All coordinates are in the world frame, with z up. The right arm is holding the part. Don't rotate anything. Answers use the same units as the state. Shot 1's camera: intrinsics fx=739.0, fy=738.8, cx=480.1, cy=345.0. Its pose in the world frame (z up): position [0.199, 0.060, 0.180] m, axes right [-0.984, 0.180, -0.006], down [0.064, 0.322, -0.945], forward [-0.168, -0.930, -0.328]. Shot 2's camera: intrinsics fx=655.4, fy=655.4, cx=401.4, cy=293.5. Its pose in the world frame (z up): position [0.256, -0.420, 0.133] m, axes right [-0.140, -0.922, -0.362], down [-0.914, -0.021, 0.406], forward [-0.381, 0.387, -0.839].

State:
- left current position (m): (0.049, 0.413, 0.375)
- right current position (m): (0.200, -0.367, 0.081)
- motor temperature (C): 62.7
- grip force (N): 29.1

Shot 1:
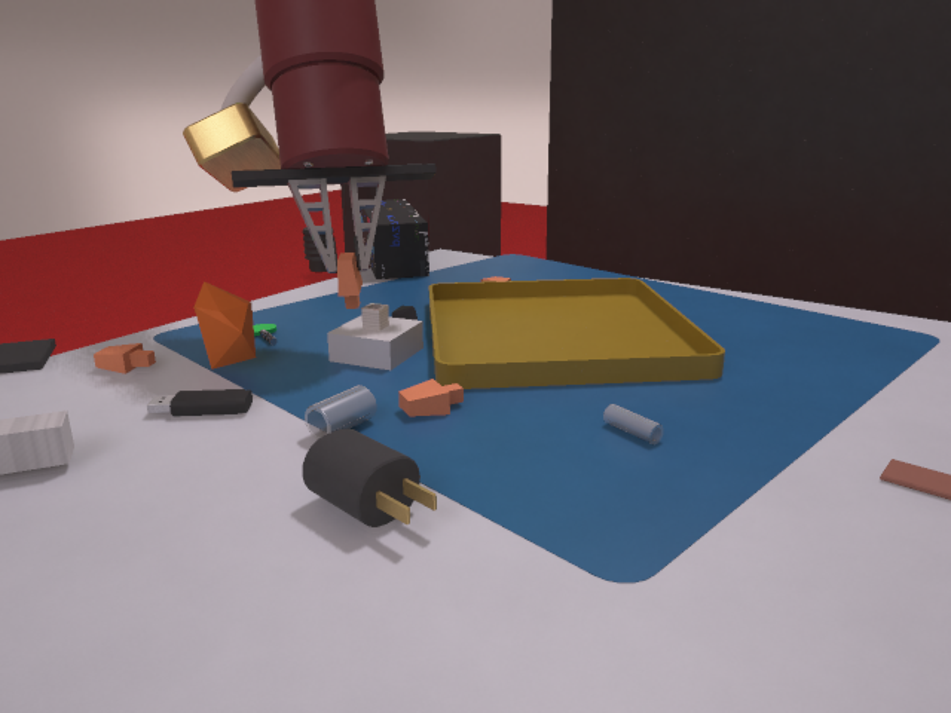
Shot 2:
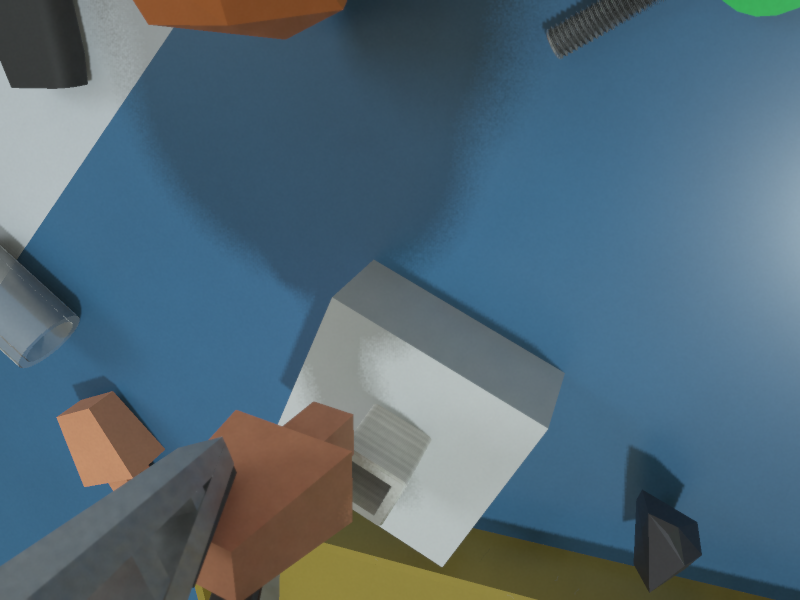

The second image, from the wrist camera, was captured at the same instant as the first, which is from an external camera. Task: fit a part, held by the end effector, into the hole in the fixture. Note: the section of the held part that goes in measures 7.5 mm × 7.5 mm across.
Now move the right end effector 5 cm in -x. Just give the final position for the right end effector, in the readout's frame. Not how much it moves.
(0.150, -0.367, 0.081)
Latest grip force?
29.1 N
